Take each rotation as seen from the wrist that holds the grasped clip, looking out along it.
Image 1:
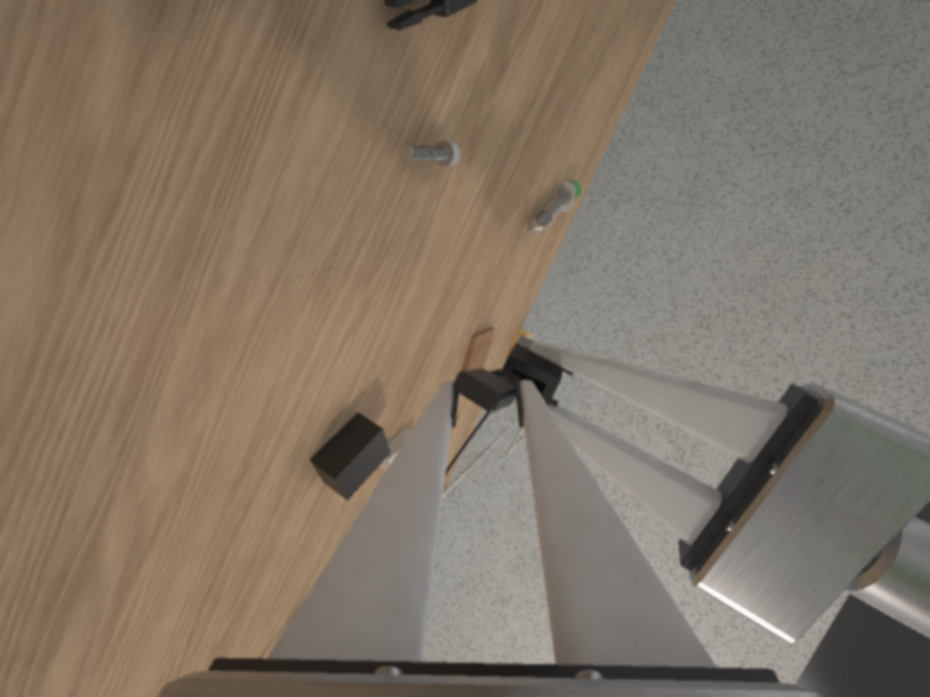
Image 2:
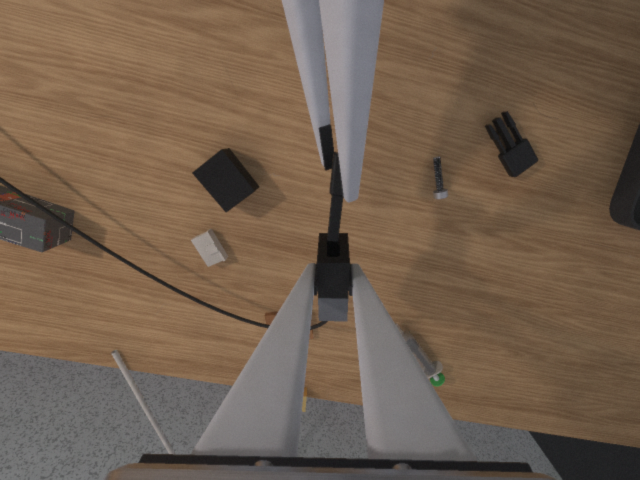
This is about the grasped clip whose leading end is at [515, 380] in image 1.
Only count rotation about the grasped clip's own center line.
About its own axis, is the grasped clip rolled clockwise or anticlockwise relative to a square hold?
Clockwise
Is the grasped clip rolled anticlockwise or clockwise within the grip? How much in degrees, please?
Clockwise, 27 degrees
